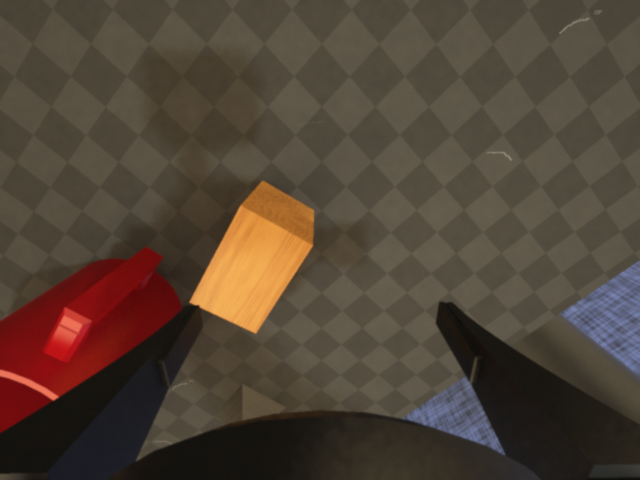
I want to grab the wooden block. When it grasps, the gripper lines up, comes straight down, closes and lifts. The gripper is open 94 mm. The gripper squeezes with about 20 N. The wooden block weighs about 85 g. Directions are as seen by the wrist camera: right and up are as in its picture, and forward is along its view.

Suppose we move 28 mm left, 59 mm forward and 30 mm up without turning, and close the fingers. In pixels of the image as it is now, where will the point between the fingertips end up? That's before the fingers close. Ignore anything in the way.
(271, 239)

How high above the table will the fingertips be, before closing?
29 mm

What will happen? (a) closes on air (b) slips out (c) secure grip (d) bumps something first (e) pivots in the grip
c

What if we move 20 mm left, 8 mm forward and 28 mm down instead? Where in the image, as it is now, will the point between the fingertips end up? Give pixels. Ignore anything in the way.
(271, 376)

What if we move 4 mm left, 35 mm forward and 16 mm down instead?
(312, 329)

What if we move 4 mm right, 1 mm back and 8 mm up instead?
(330, 294)

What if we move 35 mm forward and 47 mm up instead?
(319, 205)

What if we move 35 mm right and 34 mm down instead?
(406, 398)

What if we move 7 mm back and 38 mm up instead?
(319, 217)

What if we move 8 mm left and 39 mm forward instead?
(304, 296)

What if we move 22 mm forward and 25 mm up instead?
(319, 249)
